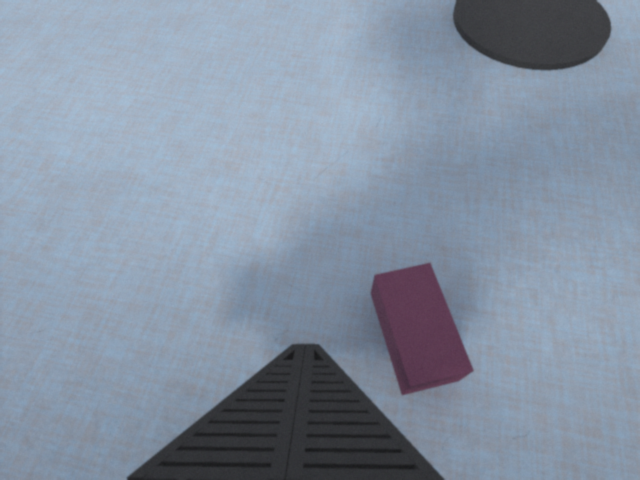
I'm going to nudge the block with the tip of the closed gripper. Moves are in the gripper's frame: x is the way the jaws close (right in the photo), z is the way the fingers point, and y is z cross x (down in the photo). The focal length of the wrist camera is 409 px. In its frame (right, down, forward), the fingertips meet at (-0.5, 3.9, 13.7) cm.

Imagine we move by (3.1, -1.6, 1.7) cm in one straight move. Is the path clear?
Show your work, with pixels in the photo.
Path of the gripper's tip: (305, 356) to (393, 292)
Height above the table: 1.1 cm to 0.9 cm
After 2.5 cm, a finger hits the block at (400, 353).
Answer: No
